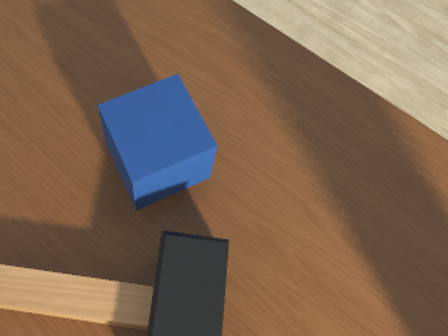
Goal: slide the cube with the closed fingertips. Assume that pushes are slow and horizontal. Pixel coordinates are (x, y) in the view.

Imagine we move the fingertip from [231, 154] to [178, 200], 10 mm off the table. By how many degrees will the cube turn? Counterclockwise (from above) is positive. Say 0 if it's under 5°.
-37
